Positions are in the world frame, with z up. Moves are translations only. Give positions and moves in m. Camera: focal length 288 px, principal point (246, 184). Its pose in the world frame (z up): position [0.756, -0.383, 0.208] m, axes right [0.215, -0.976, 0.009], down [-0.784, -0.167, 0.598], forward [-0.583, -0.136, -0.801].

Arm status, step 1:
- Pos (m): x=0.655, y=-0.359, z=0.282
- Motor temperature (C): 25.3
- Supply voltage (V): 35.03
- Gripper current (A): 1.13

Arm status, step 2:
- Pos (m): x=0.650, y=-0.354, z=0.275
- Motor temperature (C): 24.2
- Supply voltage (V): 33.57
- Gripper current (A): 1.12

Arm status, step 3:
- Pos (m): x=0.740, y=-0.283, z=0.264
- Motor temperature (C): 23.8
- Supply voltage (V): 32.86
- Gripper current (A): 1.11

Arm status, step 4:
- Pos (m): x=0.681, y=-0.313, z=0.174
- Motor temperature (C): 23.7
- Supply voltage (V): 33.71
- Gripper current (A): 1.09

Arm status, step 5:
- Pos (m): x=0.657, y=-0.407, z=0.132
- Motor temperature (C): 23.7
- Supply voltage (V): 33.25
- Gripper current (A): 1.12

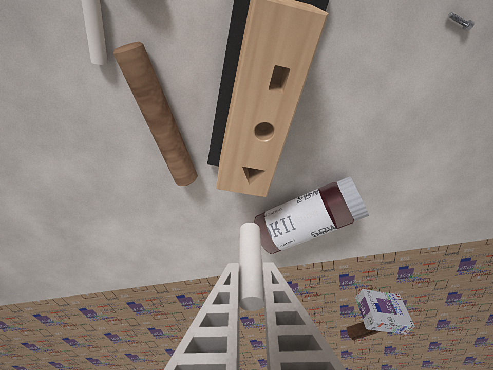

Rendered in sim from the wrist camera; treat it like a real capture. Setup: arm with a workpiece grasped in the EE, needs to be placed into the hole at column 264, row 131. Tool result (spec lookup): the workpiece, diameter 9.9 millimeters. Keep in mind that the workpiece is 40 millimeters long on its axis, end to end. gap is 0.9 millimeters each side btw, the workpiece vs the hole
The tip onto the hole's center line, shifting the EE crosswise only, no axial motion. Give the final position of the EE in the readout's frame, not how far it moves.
x=0.685, y=-0.410, z=0.132
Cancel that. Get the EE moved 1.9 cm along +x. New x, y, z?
x=0.676, y=-0.407, z=0.132
